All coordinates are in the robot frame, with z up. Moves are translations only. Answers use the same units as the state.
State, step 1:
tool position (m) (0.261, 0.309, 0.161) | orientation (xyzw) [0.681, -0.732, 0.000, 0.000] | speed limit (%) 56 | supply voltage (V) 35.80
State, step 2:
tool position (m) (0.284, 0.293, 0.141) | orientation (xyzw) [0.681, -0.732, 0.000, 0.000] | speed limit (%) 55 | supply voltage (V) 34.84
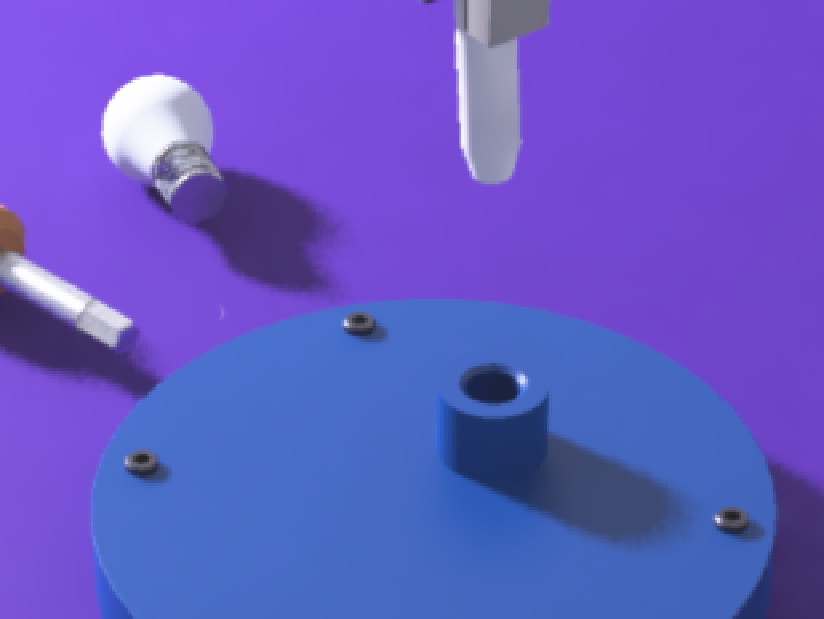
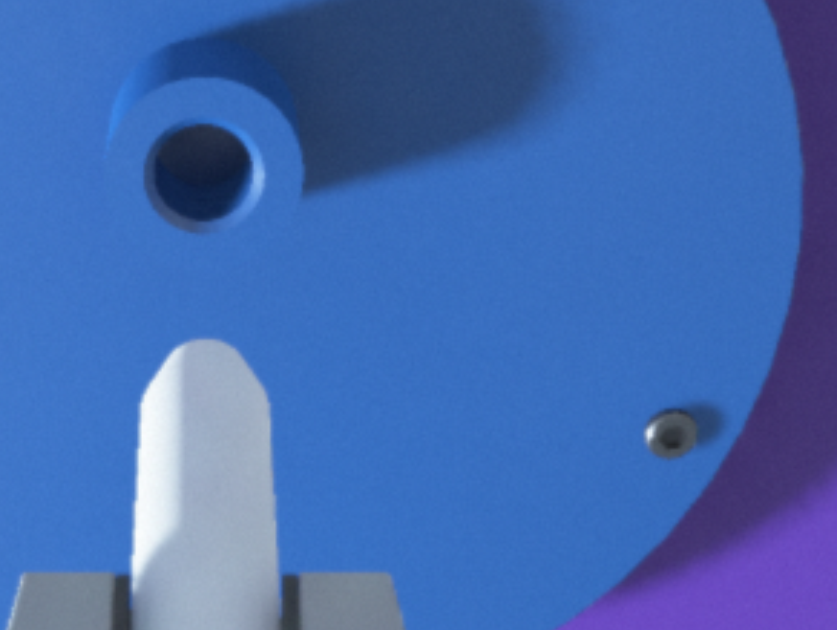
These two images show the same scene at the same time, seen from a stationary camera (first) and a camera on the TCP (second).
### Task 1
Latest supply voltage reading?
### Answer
34.84 V
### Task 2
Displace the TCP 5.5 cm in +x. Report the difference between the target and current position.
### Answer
(0.055, 0.000, 0.000)
